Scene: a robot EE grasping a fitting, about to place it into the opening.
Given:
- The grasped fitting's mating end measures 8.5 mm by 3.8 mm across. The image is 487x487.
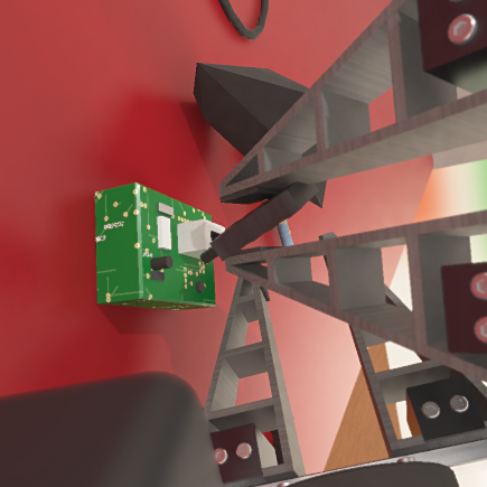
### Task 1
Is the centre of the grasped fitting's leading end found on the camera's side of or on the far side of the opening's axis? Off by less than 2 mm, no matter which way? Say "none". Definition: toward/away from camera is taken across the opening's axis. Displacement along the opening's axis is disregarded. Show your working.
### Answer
Leading end at (207, 255), opening at (216, 237)
Gap along the axis ≈ 2.0 mm
Pushed straight in, it lands at (202, 256)
Its miss has a component of 17.0 px towards the camera
Scale that way ≈ 1.34 px/mm
Offset = 17.0 / 1.34 = 12.7 mm
So: Camera's side
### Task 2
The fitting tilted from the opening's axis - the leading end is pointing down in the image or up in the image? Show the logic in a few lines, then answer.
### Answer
Leading end at (207, 255)
30 mm back along its center line: (273, 210)
If it were straight, that would be at (291, 243)
The difference has a component of 34.5 px up in the image
At about 3.28 px/mm, that's 34.5 / 3.28 = 10.5 mm
Its rear end leans asin(10.5 / 30) = 20° that way, so its leading end points down in the image
So: Down
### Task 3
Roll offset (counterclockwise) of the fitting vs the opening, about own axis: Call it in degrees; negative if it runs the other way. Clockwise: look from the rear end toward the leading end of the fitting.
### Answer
30
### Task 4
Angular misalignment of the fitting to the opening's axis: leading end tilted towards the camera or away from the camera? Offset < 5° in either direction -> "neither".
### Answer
Away
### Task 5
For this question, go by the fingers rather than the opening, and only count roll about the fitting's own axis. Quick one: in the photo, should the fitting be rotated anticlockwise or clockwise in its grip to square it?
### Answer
It should be rotated clockwise in its grip.
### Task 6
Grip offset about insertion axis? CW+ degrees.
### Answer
-26°
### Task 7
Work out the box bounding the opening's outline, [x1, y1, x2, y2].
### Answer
[210, 230, 222, 244]
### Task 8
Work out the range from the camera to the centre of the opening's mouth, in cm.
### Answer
18.6 cm
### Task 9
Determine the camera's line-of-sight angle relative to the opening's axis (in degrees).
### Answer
63
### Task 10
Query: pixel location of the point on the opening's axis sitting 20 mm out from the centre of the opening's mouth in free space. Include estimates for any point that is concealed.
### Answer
(267, 228)
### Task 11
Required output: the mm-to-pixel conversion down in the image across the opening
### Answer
2.8
